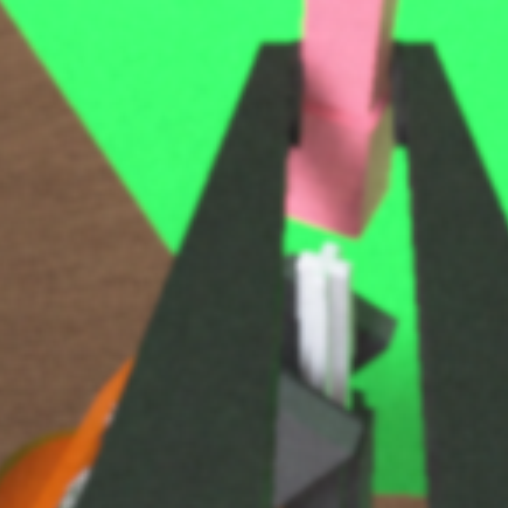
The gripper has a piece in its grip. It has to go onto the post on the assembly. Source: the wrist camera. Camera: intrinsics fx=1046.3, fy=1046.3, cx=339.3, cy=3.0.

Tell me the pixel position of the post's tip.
[325, 261]

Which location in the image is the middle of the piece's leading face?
[335, 201]

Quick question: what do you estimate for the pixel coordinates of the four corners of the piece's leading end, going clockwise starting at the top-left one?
[315, 162], [391, 188], [358, 243], [278, 214]

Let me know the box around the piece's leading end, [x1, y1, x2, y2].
[278, 162, 391, 243]

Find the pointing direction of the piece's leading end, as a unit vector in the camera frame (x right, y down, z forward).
[-0.06, 0.83, 0.55]

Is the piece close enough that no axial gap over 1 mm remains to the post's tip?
no

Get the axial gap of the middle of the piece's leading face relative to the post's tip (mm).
12.4 mm

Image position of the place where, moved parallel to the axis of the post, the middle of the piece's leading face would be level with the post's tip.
[336, 253]

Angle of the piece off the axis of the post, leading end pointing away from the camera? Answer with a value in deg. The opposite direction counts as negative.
-3

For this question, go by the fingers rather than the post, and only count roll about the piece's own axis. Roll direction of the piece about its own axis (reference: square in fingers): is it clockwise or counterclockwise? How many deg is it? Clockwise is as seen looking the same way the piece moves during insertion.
clockwise, 24 degrees

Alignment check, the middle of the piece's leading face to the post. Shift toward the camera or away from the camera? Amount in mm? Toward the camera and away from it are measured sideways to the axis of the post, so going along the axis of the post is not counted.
toward, 1.6 mm

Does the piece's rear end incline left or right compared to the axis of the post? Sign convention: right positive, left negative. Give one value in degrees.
4

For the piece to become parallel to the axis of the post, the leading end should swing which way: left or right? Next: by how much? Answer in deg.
right, 4 degrees

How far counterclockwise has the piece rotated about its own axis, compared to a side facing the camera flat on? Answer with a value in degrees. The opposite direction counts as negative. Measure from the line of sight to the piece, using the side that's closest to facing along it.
-21
